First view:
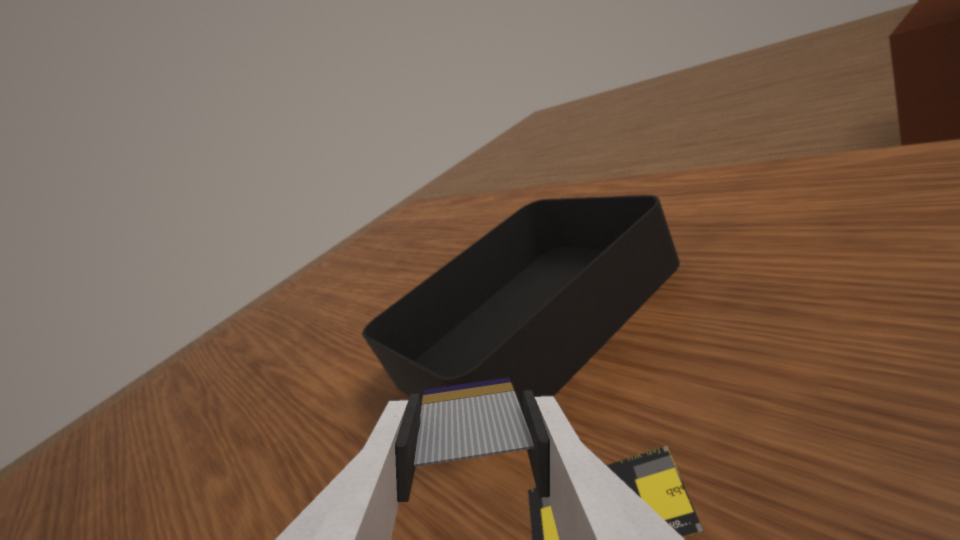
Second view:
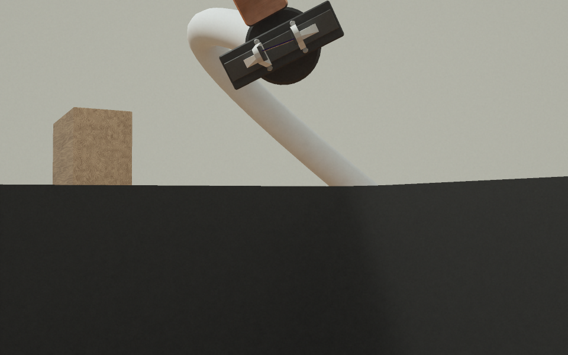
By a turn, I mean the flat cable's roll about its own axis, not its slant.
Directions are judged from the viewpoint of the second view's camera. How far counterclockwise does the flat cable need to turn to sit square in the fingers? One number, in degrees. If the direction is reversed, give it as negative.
6.3

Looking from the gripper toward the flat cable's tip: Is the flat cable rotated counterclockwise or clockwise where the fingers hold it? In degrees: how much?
6.3 degrees counterclockwise
